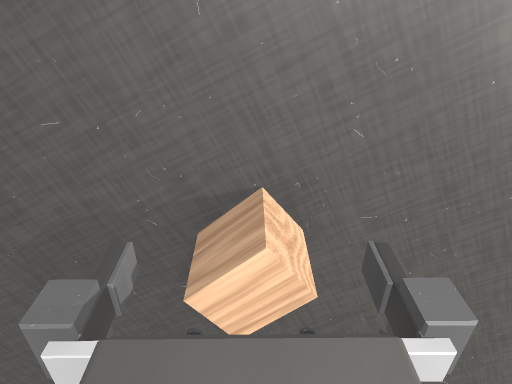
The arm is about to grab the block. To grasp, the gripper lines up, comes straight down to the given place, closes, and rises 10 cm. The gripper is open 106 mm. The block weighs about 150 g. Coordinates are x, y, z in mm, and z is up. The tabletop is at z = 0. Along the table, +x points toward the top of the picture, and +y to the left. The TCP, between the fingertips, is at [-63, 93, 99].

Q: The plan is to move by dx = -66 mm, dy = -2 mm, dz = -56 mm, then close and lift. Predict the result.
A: It's held firmly, and lifts cleanly.
